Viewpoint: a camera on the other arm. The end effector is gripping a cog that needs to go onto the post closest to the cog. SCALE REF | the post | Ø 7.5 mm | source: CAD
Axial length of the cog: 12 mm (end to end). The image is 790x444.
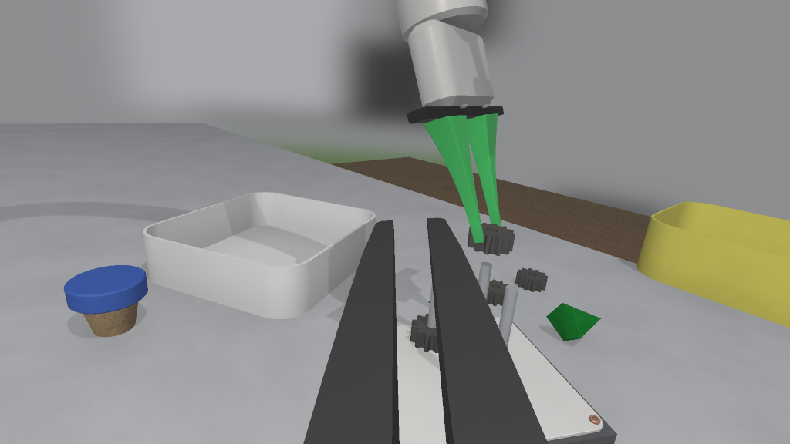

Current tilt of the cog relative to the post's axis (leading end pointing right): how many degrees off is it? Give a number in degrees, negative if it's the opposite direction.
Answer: 0
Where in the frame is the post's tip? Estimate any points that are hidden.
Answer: [486, 264]
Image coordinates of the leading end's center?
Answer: [489, 246]
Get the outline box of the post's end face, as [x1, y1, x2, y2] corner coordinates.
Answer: [481, 261, 492, 266]
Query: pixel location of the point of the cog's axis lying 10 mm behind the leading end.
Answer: [491, 232]
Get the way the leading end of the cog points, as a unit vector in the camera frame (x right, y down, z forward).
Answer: [-0.07, 0.94, 0.32]
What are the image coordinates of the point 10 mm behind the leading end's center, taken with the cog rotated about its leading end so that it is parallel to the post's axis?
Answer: [491, 232]
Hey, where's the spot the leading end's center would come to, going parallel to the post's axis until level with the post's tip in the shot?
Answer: [486, 264]
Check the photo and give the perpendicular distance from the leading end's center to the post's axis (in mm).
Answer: 0 mm
